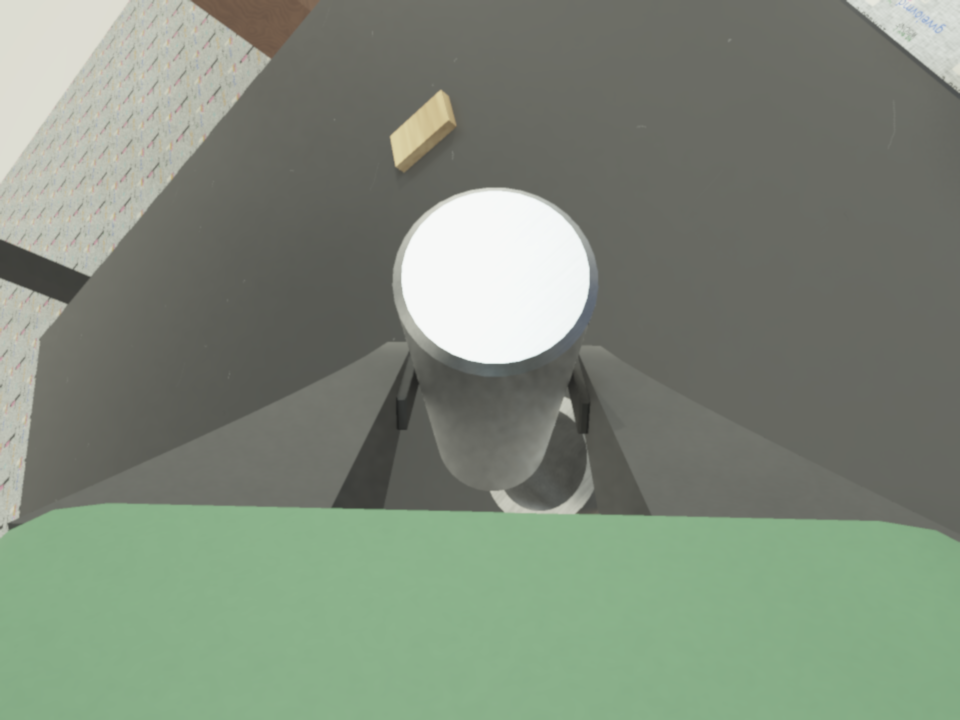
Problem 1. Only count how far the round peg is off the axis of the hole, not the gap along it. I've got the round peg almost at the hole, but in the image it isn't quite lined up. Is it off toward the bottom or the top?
top

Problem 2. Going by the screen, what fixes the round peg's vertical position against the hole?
Bring it lower

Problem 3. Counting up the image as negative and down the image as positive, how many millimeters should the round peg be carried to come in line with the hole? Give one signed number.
+2.7 mm

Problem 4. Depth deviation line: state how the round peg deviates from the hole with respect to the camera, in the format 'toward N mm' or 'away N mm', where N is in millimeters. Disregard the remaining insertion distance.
away 2.0 mm

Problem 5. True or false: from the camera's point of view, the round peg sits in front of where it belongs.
False

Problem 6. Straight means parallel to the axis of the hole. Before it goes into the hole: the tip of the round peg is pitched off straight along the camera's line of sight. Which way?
Away from the lens

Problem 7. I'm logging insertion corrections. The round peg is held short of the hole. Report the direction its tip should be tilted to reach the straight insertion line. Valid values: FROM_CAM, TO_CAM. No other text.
TO_CAM

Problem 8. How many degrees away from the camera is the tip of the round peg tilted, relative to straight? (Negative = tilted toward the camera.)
30°

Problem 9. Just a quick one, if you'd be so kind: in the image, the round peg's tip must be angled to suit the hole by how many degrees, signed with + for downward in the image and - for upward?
-12°

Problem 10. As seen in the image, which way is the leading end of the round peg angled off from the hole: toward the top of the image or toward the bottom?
bottom

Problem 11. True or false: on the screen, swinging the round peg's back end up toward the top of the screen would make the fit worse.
True
